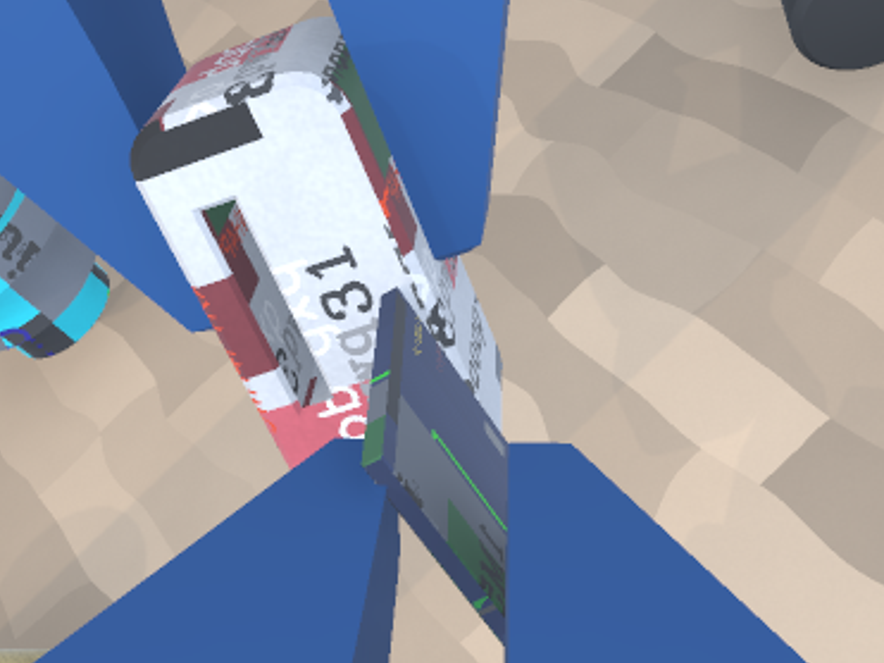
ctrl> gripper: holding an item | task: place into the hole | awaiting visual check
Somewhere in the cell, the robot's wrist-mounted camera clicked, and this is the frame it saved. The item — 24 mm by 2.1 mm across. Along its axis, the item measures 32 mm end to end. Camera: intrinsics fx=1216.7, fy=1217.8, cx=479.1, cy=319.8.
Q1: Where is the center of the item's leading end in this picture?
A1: (447, 372)
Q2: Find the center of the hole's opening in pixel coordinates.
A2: (268, 311)
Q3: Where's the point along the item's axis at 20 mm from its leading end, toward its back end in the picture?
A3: (447, 477)
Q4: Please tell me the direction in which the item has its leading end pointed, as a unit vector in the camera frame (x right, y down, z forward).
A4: [-0.02, -0.47, 0.88]
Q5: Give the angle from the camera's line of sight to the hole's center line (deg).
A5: 30.2 deg
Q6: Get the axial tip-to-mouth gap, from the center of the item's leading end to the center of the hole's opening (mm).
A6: 0.3 mm
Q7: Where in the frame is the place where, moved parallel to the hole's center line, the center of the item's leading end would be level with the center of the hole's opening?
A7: (447, 371)
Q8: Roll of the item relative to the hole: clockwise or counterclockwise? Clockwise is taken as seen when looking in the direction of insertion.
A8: Counterclockwise
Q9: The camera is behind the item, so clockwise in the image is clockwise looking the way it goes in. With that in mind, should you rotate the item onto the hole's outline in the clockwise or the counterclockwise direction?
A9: Rotate it in the clockwise direction.
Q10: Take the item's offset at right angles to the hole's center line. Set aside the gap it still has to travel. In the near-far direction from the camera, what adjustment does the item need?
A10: Move it nearer the camera.
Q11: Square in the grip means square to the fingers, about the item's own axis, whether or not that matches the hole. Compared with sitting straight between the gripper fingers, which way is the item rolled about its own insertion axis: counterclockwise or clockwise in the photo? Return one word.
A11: counterclockwise
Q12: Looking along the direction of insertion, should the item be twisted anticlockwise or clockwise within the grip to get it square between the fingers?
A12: clockwise
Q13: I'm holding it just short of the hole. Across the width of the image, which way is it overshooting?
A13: To the right.
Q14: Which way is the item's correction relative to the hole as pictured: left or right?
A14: Left
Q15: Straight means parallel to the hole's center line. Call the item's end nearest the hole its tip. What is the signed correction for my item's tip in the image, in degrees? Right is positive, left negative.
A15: 2.3°
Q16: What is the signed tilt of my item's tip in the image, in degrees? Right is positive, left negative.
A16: -2.3°
